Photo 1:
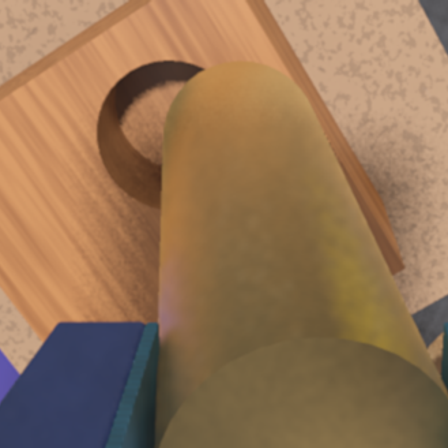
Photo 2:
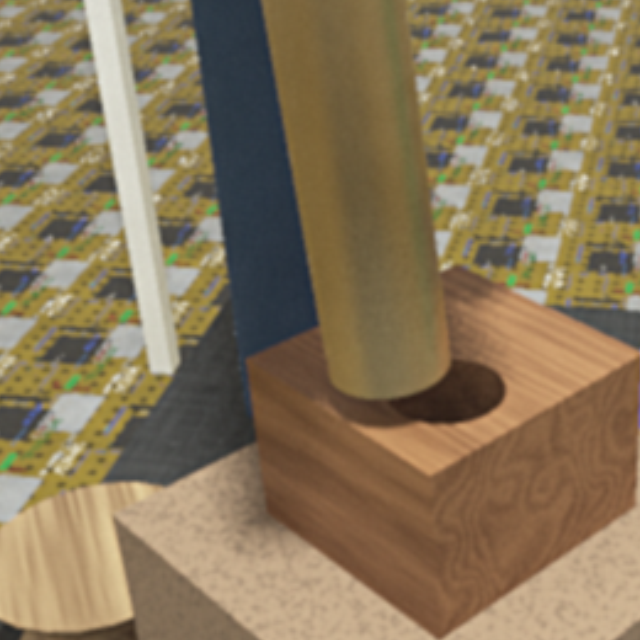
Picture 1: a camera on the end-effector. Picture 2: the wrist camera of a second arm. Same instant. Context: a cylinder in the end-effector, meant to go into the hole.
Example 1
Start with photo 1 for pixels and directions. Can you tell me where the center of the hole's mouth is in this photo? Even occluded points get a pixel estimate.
[172, 137]

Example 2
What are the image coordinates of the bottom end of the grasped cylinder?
[241, 140]

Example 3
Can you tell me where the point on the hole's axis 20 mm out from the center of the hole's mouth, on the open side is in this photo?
[164, 166]

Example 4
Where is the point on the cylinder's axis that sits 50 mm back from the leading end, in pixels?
[261, 235]

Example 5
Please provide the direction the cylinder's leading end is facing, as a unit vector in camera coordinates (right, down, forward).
[-0.10, -0.44, 0.89]

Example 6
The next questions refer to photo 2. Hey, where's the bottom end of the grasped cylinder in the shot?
[390, 365]

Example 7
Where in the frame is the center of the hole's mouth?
[446, 390]

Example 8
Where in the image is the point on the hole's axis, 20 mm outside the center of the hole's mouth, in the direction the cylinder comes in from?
[443, 313]

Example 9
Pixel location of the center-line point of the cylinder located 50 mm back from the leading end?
[357, 151]

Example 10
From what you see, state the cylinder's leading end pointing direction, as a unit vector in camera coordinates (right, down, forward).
[0.07, 0.86, 0.51]

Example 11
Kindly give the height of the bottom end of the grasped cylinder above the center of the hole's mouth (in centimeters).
0.97 cm

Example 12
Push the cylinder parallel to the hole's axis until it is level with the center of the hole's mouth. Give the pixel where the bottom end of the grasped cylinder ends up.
[392, 402]

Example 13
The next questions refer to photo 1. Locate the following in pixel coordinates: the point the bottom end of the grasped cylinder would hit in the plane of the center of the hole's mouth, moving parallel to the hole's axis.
[242, 127]

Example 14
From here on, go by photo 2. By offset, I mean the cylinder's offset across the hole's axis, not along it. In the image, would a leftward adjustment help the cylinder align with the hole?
No

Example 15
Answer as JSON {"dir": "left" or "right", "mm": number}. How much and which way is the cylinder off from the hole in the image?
{"dir": "left", "mm": 12.1}

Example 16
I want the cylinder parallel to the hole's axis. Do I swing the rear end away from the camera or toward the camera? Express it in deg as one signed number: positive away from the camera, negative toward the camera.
0

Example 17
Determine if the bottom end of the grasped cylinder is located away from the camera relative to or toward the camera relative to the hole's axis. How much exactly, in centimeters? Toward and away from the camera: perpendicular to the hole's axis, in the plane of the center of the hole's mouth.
toward, 0.34 cm

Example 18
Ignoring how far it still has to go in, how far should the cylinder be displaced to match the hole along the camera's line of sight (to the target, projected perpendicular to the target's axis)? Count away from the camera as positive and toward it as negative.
+3.4 mm

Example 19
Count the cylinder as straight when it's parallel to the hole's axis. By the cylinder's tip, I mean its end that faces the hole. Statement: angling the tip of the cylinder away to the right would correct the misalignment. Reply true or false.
false

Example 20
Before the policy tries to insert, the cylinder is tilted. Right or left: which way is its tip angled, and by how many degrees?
Right, 4 degrees
